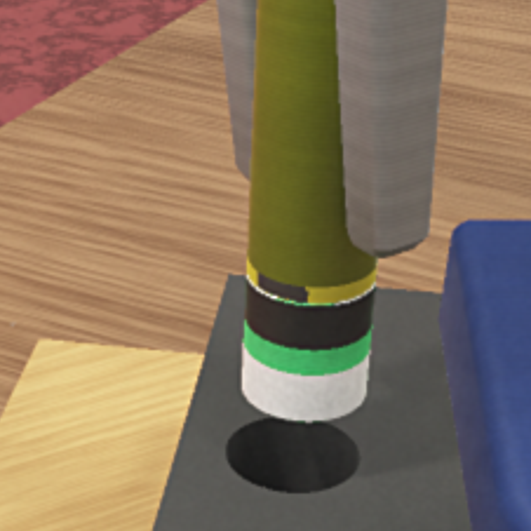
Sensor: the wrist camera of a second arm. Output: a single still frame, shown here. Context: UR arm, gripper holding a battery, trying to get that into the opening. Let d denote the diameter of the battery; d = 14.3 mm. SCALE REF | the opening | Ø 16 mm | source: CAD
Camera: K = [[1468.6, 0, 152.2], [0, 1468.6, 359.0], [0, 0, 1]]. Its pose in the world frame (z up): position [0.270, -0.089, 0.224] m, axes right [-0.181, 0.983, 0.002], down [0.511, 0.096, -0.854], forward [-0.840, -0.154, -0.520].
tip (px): (303, 389)
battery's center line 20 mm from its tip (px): (313, 234)
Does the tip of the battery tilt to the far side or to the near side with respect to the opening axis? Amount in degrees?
0°
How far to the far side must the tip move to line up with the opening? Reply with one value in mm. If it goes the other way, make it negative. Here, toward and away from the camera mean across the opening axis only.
0
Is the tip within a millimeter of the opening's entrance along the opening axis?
no
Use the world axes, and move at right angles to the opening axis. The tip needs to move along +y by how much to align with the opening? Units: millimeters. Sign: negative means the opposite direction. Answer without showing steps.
-1
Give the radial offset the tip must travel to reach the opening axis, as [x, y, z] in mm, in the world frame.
[0.3, -0.8, 0.0]
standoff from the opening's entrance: 9 mm
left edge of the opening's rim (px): (225, 448)
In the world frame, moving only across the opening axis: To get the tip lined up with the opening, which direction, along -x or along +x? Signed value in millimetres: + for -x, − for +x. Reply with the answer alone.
0
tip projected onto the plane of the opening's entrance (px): (299, 452)
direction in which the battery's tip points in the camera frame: [0.00, 0.85, 0.52]
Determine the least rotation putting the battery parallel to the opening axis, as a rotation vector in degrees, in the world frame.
[0, 0, 0]
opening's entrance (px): (292, 453)
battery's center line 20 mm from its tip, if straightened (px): (313, 234)
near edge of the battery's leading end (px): (301, 423)
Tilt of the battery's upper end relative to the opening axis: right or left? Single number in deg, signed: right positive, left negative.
0
